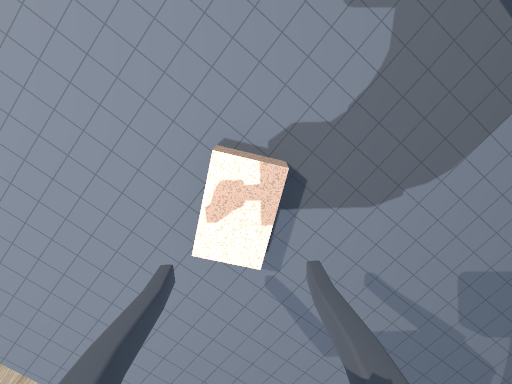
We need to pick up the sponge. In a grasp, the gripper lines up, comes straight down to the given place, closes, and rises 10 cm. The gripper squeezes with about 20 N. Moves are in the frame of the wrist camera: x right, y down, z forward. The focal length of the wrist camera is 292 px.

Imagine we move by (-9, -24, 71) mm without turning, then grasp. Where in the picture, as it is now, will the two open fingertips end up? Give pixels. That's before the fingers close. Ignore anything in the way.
(187, 221) and (281, 219)

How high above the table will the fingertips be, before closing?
18 mm

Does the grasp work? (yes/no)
yes

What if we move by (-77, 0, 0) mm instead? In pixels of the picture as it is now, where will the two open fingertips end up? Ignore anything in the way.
(47, 274) and (179, 270)

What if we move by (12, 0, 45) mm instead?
(206, 257) and (311, 254)

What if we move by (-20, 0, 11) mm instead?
(148, 269) and (273, 265)

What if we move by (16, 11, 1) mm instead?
(200, 292) and (332, 288)

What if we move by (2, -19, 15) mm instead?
(183, 239) and (305, 236)

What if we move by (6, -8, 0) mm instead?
(183, 260) and (315, 256)

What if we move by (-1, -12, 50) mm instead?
(190, 240) and (293, 237)

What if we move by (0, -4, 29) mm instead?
(185, 256) and (299, 253)
